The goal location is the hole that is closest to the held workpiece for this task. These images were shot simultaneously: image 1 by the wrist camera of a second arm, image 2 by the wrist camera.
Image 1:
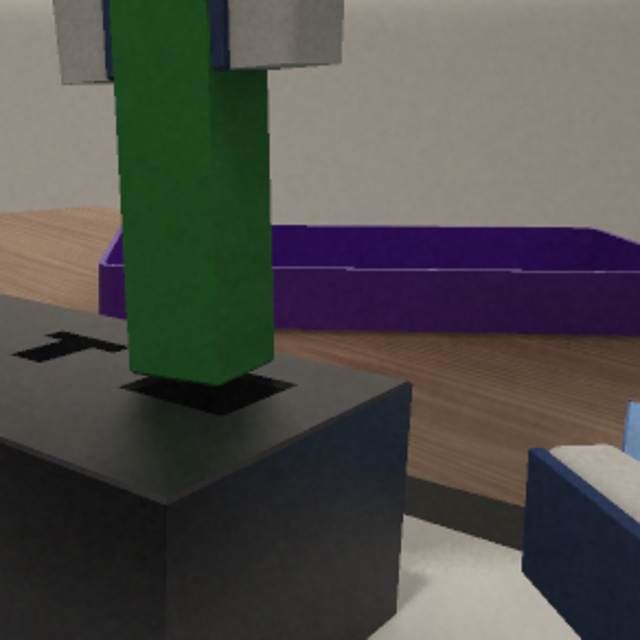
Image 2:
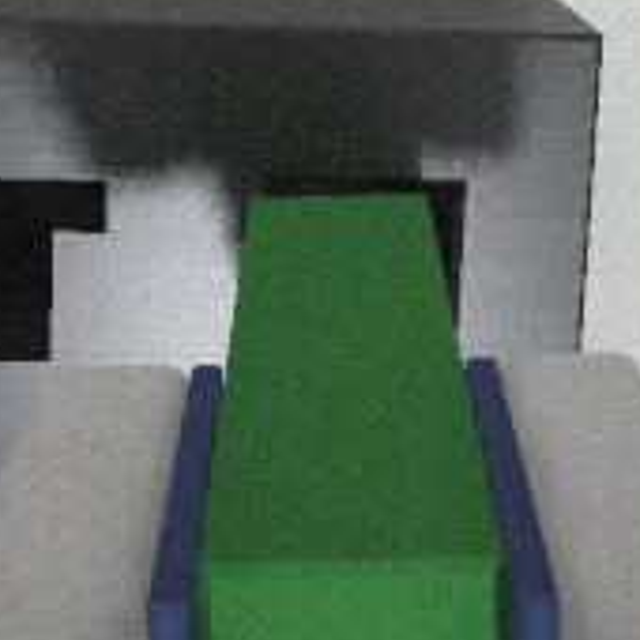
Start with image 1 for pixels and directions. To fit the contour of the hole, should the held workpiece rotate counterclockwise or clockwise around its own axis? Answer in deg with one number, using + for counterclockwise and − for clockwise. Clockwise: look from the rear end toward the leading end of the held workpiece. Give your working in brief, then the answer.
Across its leading end, its midline runs from x=163, y=363 to x=244, y=374
Matched to the hole, that would run from x=165, y=362 to x=242, y=375
So it's rolled about 4° counterclockwise
=> -4
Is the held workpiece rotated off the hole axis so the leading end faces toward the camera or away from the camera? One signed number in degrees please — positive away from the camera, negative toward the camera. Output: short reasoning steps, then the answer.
If it were straight, the held workpiece would be seen about 73° from end-on
It's seen about 75° from end-on
Its rear end leans 75 - 73 = 2° away from the camera, so its leading end points toward the camera
=> -2
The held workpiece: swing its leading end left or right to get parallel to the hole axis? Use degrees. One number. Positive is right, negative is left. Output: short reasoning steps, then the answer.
Leading end at x=202, y=368
50 mm back along its center line: x=188, y=16
If it were straight, that would be at x=209, y=14
The difference has a component of 21.0 px left
At about 7.4 px/mm, that's 21.0 / 7.4 = 2.8 mm
Its rear end leans asin(2.8 / 50) = 3° that way, so its leading end points right
=> -3
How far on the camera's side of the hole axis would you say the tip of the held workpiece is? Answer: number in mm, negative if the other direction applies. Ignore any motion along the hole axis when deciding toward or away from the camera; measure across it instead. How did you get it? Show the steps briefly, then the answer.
Image 1: leading end at x=202, y=368, hole at x=207, y=385
Image 2: leading end at x=340, y=277, hole at x=355, y=278
Let g be the gap along the axis, d the offset away from image 1's camera, and s the offset to the right in image 1
s ≈ -0.8 mm
In image 1 it looks 2.5 mm out along the axis: 0.95 g + 0.3 d = 2.5
In image 2 it looks -0.4 mm out along the axis: 0.31 g - 0.89 d - 0.33 s = -0.4
Solving: g = 2.2 mm, d = 1.5 mm
=> -1.5
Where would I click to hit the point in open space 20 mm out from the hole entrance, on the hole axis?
x=210, y=251
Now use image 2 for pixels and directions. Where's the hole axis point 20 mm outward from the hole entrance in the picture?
x=376, y=357
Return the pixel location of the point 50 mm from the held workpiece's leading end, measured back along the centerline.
x=349, y=546
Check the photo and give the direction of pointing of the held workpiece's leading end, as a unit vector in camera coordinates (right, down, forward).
[0.02, -0.21, 0.98]
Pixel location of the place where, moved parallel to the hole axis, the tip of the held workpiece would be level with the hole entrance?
x=338, y=270
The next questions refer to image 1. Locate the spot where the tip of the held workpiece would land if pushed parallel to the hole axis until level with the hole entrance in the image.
x=202, y=382
